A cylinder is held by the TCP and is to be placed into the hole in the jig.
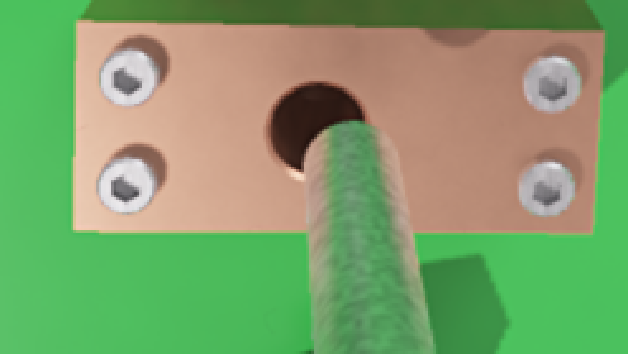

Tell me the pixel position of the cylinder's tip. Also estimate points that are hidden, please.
(351, 162)

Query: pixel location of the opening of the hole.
(318, 131)

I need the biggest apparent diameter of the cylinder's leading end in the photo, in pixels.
81

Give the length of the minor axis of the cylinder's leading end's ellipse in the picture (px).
72

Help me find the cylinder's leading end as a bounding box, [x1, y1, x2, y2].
[311, 125, 391, 198]

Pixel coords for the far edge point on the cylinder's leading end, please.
(349, 198)

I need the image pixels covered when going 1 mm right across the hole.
9.5

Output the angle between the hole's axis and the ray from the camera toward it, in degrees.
21

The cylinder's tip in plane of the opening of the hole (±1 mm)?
No

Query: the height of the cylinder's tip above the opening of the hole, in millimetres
14.3

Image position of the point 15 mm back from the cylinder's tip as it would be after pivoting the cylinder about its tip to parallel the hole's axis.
(351, 229)

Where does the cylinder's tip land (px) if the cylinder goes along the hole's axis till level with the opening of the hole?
(351, 110)

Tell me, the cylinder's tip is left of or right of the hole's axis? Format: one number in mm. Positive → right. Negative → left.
3.4

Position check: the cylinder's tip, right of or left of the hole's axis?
Right

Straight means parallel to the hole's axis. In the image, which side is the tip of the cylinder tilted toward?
Left

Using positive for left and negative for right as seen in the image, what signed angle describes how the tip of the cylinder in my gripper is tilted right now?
3°

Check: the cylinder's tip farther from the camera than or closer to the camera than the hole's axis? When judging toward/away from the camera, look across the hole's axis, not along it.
Closer

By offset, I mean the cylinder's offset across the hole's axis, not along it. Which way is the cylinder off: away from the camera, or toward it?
toward

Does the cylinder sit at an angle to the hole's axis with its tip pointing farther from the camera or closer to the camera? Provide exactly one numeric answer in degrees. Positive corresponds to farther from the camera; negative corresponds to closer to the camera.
-5

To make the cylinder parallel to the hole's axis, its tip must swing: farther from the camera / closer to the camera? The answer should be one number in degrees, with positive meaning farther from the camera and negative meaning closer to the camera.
5

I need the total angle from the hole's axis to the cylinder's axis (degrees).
6
